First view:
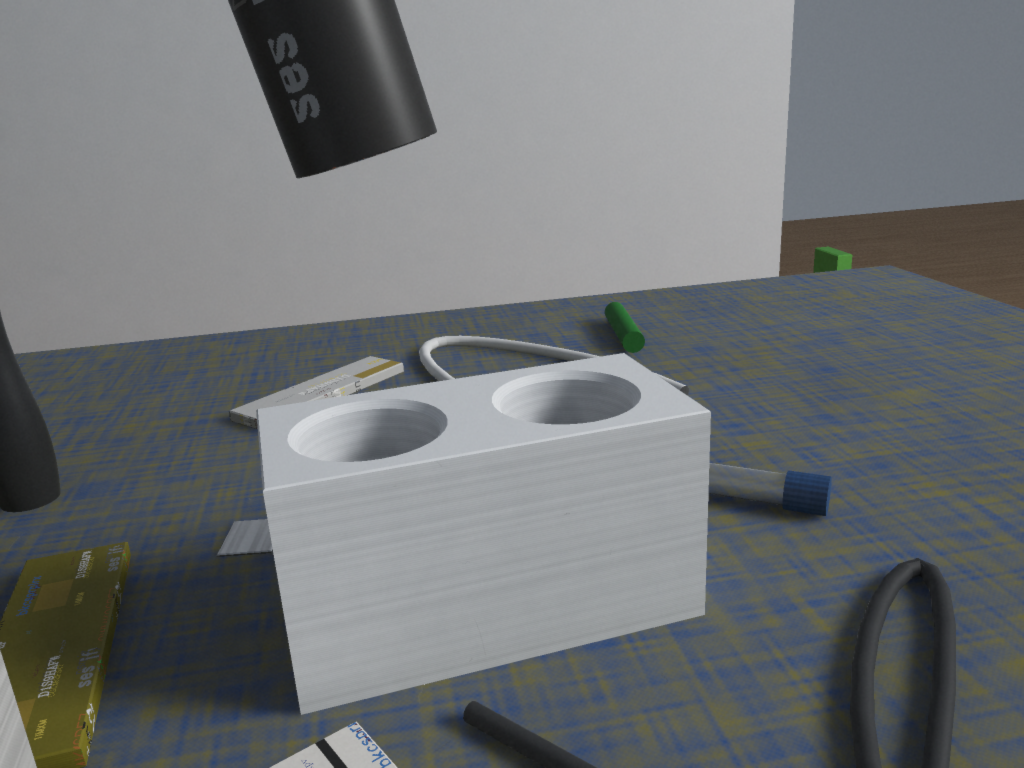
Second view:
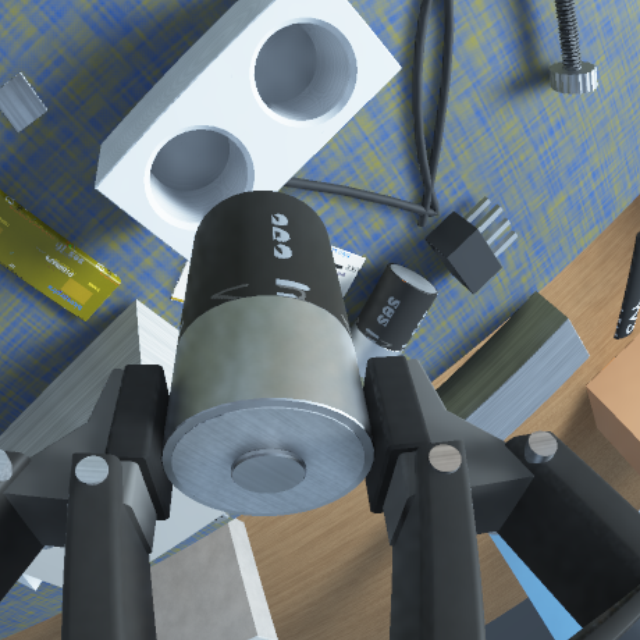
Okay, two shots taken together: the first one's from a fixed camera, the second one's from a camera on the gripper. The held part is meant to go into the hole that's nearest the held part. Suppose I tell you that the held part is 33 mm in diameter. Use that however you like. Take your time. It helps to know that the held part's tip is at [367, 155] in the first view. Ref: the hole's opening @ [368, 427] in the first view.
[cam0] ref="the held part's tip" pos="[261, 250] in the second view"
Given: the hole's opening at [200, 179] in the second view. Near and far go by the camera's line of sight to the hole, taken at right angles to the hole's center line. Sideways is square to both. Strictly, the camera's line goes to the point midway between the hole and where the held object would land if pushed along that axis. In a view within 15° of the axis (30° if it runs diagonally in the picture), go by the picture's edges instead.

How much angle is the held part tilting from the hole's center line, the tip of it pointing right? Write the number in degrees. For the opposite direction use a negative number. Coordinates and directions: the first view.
+13.9
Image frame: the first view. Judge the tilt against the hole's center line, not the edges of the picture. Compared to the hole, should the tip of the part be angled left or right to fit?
Left.
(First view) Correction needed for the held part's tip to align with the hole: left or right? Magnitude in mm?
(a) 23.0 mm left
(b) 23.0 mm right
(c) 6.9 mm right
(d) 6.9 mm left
d
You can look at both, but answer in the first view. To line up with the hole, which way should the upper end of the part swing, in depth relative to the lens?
Toward the lens
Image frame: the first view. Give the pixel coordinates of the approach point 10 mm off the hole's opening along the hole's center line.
[364, 390]
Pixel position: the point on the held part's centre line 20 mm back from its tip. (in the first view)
[335, 64]
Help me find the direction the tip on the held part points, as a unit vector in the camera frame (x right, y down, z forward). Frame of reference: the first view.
[0.29, 0.90, 0.32]
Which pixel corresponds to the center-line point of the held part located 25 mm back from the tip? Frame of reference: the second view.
[263, 318]
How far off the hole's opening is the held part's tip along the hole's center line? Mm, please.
65.4 mm
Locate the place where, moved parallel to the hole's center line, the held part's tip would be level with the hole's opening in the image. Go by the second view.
[216, 168]
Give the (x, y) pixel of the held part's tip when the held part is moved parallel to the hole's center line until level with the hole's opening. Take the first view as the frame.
[396, 425]
